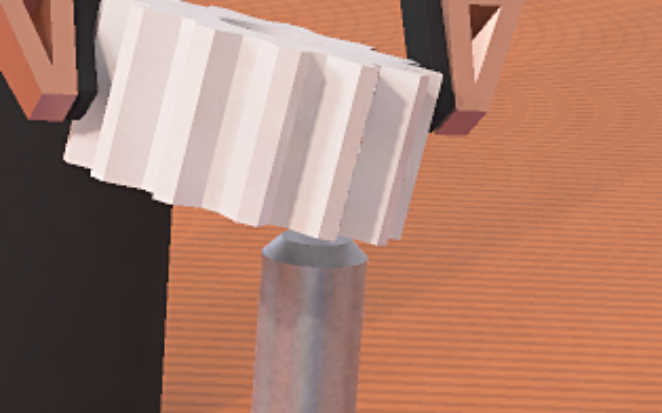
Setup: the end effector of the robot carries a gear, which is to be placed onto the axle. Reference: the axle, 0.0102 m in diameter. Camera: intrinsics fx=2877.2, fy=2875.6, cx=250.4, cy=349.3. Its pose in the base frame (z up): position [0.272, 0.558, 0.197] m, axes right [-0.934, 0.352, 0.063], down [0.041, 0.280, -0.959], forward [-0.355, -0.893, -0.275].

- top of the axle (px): [316, 237]
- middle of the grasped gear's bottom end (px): [232, 196]
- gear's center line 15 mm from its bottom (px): [271, 40]
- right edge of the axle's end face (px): [351, 239]
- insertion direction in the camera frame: [-0.06, 0.96, 0.28]
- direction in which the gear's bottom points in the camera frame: [-0.24, 0.95, 0.18]
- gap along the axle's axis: 5 mm
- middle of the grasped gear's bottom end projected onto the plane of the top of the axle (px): [228, 248]
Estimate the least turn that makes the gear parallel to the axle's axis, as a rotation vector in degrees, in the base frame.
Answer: [-1, 12, 0]
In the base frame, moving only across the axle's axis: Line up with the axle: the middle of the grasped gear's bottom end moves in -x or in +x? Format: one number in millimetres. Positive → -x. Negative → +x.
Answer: 10
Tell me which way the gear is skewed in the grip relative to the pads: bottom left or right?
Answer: left
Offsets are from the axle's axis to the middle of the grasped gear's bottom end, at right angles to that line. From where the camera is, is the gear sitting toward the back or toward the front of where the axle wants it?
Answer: front
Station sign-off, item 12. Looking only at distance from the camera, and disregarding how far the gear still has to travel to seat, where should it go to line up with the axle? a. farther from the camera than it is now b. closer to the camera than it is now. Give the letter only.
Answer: a
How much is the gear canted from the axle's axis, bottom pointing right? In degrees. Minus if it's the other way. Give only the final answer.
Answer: -10.2
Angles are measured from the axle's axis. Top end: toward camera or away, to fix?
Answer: toward
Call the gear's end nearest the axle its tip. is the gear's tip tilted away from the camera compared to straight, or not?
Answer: no
